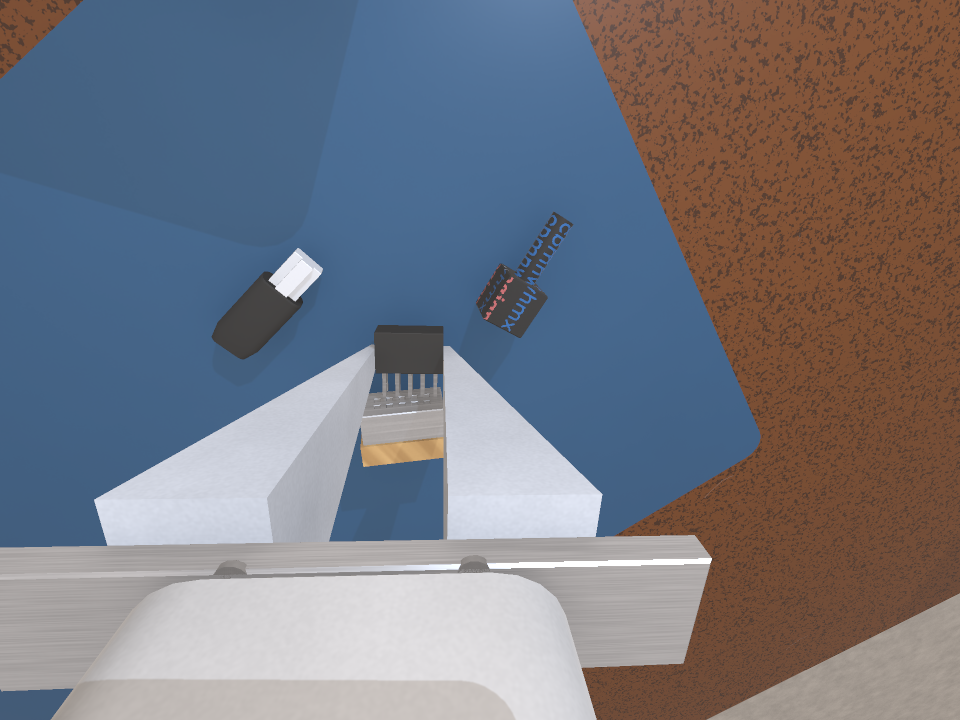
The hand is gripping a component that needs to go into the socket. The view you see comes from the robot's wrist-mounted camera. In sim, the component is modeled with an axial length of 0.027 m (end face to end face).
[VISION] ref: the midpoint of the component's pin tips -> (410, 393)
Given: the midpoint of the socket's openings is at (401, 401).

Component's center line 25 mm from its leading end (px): (409, 335)
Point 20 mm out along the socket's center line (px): (397, 357)
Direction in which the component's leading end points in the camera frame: [-0.04, 0.94, 0.34]
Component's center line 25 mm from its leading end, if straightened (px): (405, 337)
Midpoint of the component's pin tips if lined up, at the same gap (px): (401, 395)
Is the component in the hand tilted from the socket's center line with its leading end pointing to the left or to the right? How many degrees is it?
Left, 4°
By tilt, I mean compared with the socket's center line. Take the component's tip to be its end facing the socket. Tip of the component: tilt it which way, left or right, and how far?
4° to the right
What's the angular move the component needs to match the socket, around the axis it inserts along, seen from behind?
5 degrees counterclockwise
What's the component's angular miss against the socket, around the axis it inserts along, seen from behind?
5 degrees clockwise
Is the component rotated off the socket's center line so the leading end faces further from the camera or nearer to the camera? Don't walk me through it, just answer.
Nearer
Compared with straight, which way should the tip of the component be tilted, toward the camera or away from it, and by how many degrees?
Away from the camera, 6°
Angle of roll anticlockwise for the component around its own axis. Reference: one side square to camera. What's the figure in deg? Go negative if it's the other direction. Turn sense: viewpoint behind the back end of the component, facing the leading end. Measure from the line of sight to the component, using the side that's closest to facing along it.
-4
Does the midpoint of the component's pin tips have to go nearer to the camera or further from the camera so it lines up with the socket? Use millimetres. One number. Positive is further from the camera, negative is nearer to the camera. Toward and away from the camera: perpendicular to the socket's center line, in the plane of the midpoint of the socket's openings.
-1.1
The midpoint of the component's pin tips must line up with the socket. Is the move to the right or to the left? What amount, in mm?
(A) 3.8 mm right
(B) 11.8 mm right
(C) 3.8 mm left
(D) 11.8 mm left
C
